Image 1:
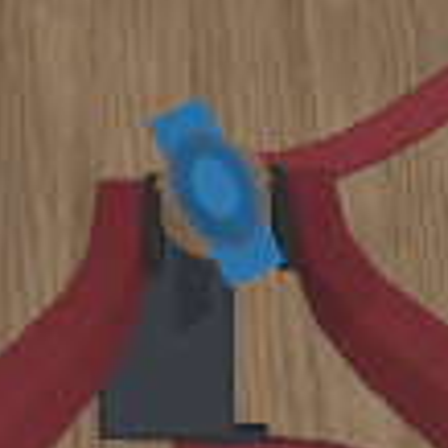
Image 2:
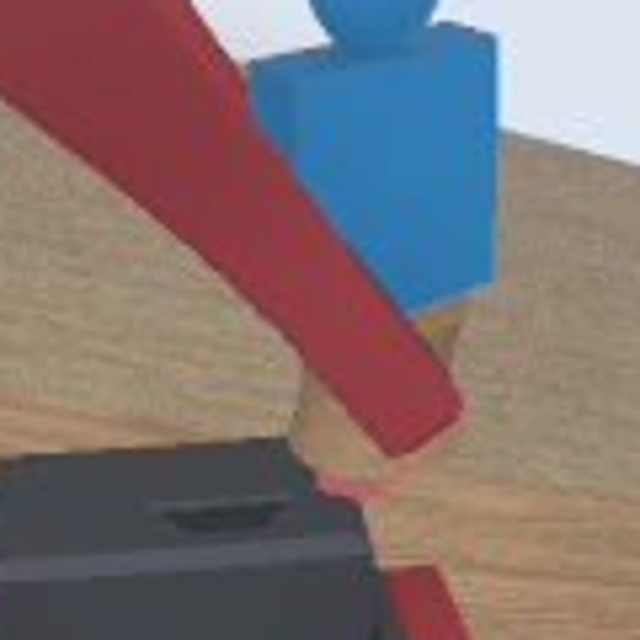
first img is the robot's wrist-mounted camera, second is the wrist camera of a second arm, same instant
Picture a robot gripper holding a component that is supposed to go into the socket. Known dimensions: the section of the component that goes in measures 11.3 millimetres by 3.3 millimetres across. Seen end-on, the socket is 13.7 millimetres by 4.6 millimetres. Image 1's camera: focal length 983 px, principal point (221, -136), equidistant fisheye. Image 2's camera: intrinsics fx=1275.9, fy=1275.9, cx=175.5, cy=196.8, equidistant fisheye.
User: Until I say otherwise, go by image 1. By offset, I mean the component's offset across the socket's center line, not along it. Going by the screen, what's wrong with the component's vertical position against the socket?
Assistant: It's high
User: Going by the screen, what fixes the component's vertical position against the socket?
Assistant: Bring it lower
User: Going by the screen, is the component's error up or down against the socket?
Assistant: The error is up on the screen.
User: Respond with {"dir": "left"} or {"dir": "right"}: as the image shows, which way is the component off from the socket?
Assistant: {"dir": "right"}
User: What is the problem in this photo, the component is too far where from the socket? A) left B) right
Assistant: B
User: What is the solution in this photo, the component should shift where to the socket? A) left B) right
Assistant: A
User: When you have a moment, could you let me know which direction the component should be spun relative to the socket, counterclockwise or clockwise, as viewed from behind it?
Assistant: Clockwise
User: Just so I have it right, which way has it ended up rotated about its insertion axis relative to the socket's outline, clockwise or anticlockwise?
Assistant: Anticlockwise
